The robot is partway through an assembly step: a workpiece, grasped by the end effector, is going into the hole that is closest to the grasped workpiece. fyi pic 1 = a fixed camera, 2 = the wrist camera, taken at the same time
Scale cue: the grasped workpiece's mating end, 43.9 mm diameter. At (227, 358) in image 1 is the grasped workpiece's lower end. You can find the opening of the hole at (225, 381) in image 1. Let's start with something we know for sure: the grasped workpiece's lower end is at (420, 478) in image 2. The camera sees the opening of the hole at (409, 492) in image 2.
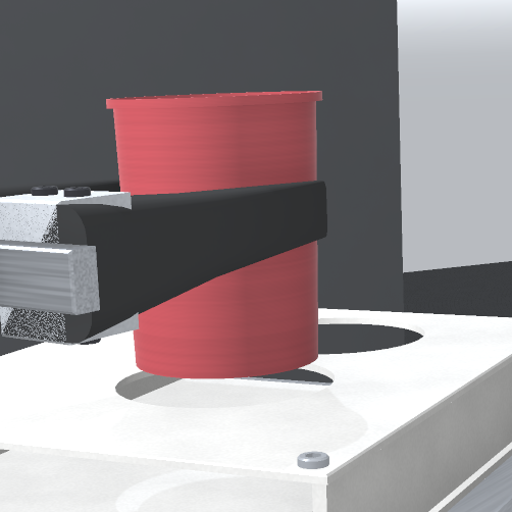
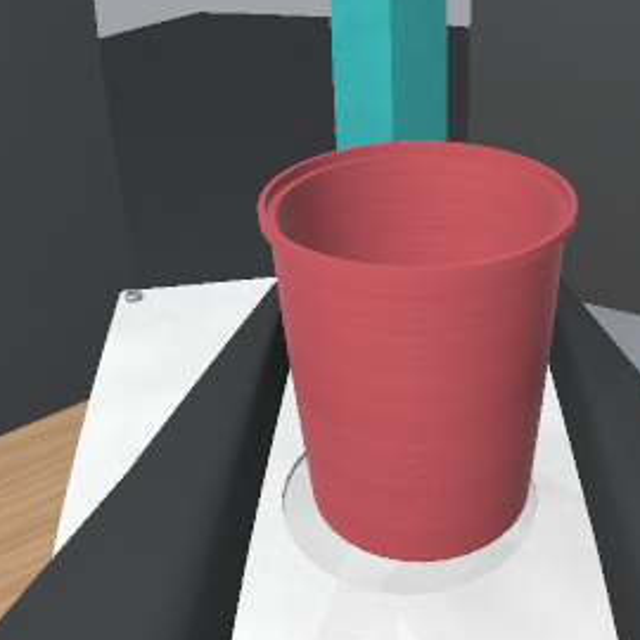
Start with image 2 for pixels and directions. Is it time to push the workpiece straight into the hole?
Yes. It's lined up and straight, so push it straight in.
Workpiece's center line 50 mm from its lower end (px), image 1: (217, 148)
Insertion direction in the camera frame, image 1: [0.04, 0.98, 0.20]
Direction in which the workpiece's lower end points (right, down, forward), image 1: [0.04, 0.98, 0.20]
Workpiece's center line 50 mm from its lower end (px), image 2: (418, 261)
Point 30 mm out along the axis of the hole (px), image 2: (406, 382)
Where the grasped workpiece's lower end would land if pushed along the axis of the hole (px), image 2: (421, 498)
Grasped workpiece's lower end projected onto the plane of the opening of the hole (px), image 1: (228, 383)
